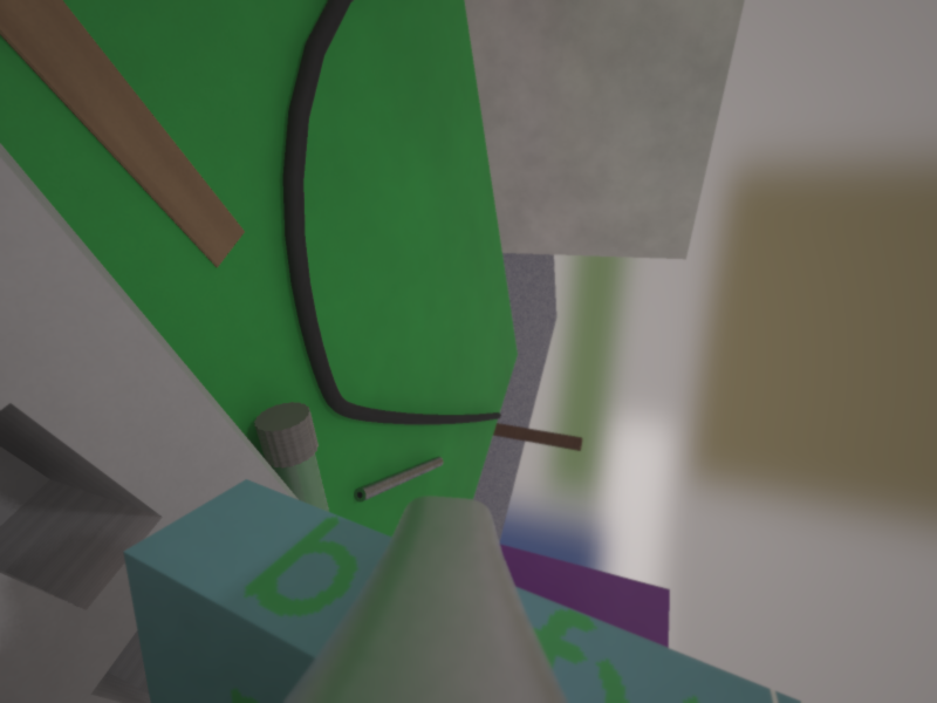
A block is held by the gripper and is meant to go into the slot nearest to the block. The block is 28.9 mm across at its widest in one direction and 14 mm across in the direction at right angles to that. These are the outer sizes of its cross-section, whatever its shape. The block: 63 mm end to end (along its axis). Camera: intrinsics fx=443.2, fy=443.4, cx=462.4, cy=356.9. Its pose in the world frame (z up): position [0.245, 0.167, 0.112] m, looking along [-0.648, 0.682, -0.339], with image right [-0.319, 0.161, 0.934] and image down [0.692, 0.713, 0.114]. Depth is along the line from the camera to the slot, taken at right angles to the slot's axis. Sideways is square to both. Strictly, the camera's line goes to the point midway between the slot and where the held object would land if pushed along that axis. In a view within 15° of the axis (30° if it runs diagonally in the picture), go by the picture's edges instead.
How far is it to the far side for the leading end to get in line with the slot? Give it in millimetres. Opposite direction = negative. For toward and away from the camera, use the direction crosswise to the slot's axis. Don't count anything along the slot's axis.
-5.6
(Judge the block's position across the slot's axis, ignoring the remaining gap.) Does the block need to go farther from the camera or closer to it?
Closer to the camera, by 5.6 mm.
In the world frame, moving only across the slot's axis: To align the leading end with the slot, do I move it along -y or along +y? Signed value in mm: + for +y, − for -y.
-5.9
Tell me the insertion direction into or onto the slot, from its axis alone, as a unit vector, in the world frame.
[0.00, 0.00, -1.00]
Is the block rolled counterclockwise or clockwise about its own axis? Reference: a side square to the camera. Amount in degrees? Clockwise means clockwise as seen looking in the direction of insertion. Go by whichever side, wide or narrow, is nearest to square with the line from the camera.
clockwise, 29 degrees
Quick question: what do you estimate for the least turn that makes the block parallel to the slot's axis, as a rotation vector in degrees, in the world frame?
[2, -4, 0]
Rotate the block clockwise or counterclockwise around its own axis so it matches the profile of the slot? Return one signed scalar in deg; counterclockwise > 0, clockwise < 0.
29
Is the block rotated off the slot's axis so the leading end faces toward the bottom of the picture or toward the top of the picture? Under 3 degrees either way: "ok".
up
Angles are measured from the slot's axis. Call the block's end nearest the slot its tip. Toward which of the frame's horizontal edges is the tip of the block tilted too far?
Toward the top edge
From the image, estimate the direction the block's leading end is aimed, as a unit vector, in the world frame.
[-0.08, -0.04, -1.00]
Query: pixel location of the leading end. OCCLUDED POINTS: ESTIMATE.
(201, 611)
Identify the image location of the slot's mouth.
(51, 515)
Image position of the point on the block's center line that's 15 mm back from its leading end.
(299, 668)
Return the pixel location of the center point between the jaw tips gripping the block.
(436, 657)
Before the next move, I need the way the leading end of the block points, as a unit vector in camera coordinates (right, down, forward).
[-0.91, -0.20, 0.36]
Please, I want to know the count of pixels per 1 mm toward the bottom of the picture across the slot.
9.6
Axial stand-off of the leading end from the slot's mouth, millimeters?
25.3 mm
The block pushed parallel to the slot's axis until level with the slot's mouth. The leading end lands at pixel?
(66, 555)
